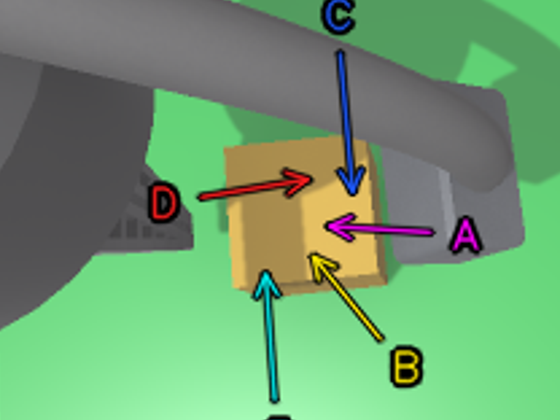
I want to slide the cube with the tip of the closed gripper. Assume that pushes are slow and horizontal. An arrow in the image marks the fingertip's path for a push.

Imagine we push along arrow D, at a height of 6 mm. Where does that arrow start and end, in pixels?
From [200, 197] to [307, 179]

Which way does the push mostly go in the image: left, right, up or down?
right

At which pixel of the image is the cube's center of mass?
[312, 221]

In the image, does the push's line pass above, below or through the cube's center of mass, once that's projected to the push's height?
Above it

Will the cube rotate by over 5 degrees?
Yes
